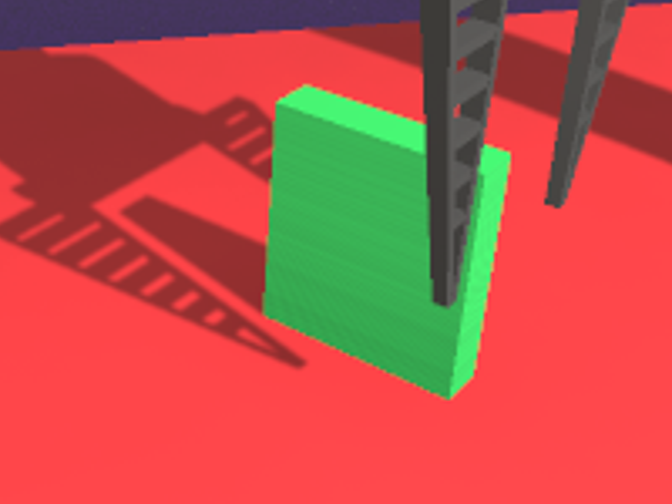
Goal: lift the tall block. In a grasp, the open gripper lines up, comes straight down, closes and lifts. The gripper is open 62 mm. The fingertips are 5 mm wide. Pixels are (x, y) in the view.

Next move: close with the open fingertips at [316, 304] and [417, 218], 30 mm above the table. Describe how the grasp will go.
It's held firmly, and lifts cleanly.
